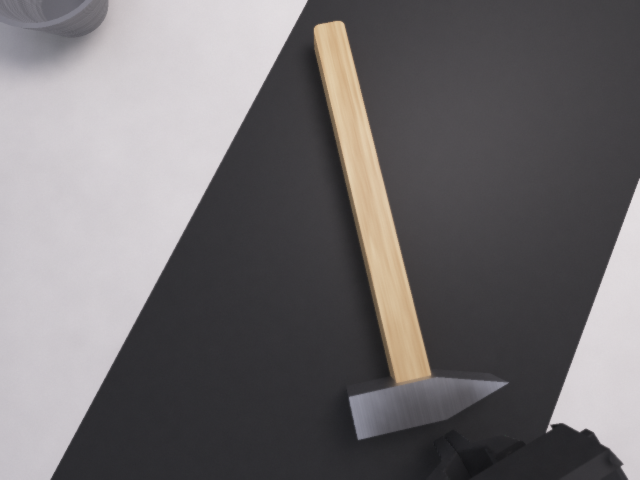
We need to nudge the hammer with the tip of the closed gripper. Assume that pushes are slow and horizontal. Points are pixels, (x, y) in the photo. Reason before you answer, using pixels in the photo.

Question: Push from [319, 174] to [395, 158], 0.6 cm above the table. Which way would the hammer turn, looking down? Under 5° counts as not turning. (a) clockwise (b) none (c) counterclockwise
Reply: Center of mass: [404, 365]
Looking along the push, its line passes 12.9 cm left of the center of mass.
Pushing on the left turns it clockwise.
Answer: a
